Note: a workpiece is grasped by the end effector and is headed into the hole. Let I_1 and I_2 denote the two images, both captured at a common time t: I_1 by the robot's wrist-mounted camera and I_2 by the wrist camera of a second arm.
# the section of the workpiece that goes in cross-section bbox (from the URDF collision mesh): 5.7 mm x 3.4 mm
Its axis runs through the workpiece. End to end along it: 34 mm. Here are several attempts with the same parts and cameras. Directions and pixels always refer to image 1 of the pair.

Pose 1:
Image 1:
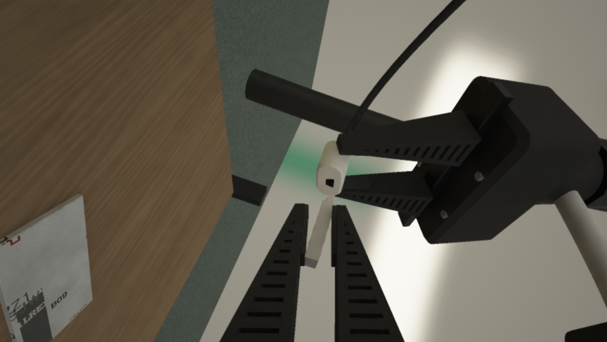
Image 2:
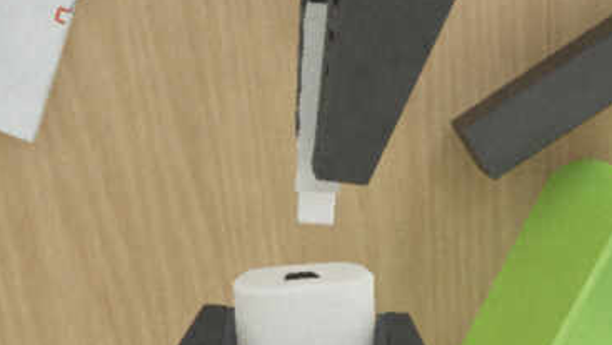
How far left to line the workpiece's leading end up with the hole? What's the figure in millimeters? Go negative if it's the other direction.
2
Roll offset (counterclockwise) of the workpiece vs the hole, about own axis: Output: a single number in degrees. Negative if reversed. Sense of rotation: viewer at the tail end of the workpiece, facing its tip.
-8.0
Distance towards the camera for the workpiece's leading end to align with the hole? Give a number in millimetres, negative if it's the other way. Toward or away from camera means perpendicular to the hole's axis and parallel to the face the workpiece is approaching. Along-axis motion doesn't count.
-3
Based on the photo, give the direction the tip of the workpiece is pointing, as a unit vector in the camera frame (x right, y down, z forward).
[0.20, -0.70, 0.69]

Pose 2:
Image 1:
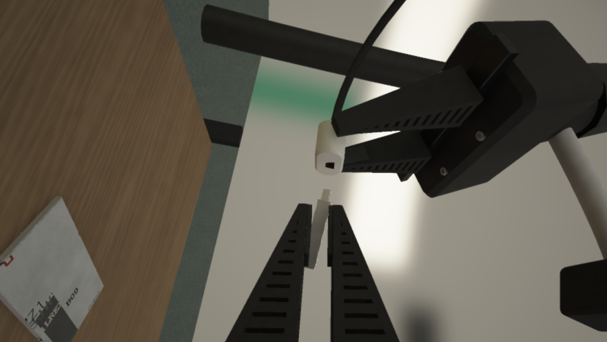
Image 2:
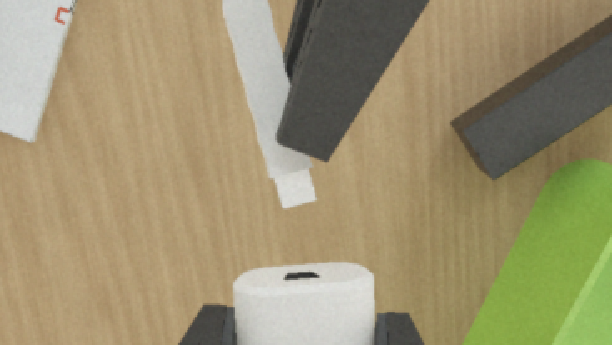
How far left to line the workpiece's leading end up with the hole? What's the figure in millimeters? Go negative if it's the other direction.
0
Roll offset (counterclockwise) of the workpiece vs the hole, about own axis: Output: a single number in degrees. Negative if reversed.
0.0
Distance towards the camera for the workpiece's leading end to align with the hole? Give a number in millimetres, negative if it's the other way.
0
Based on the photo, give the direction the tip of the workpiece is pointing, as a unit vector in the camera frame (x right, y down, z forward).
[0.23, -0.95, 0.23]

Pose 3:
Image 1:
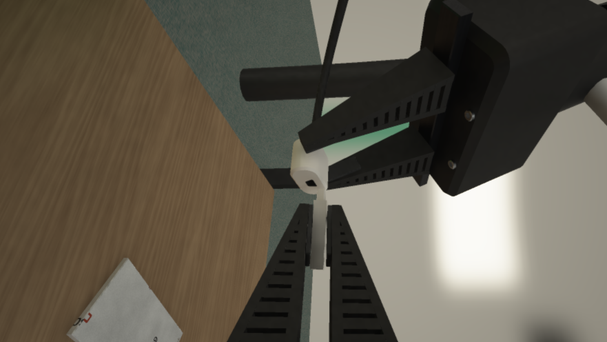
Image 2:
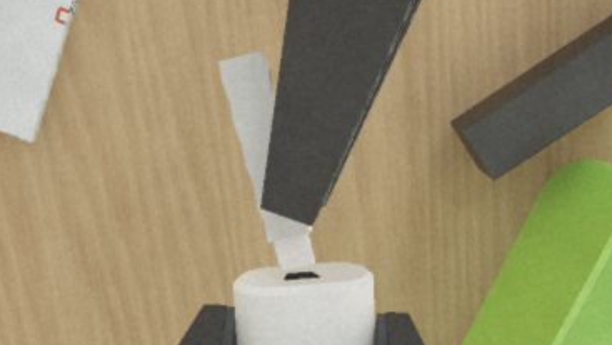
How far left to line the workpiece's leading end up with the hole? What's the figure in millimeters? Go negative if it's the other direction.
5
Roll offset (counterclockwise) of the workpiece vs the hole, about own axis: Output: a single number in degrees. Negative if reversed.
-11.3
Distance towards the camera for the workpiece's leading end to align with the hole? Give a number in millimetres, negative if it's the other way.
-1
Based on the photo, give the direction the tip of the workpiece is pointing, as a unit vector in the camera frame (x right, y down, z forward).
[0.03, -0.96, 0.28]

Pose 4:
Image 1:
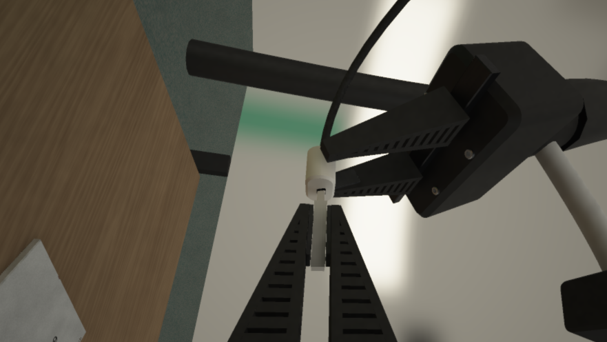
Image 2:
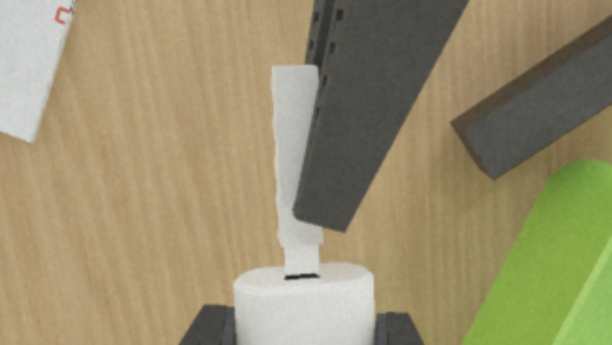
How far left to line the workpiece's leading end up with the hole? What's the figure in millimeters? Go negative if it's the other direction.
0
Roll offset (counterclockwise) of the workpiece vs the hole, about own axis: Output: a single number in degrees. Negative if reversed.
0.0
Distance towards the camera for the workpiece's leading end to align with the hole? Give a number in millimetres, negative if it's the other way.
0
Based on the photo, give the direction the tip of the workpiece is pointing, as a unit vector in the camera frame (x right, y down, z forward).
[0.00, -0.87, 0.49]

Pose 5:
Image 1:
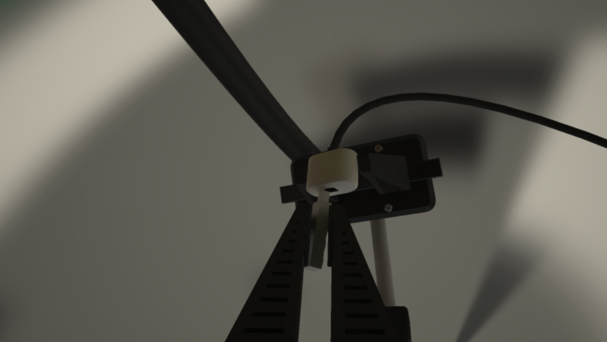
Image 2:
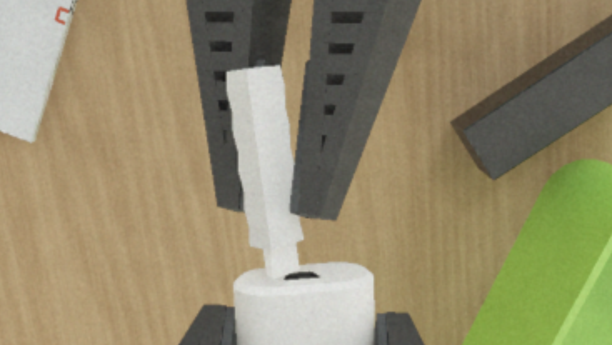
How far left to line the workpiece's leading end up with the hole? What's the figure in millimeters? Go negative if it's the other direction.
-3
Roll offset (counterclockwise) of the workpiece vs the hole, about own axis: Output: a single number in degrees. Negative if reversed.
32.4
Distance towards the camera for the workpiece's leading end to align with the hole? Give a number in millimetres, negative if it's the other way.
2
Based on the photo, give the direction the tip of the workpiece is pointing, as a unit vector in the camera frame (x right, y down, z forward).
[0.11, -0.87, 0.47]
